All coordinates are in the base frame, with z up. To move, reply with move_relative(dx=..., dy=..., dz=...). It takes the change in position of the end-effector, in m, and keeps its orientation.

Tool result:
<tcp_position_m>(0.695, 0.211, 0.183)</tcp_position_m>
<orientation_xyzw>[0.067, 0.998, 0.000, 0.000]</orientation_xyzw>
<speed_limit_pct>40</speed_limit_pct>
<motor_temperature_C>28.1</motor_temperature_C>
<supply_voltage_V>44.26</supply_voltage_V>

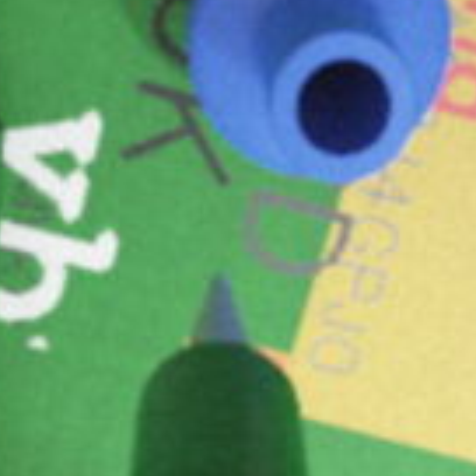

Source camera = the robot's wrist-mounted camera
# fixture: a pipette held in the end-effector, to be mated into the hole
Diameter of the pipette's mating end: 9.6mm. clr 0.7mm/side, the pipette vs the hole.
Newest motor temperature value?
28.1 C
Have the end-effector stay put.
move_relative(dx=0.000, dy=0.000, dz=0.000)
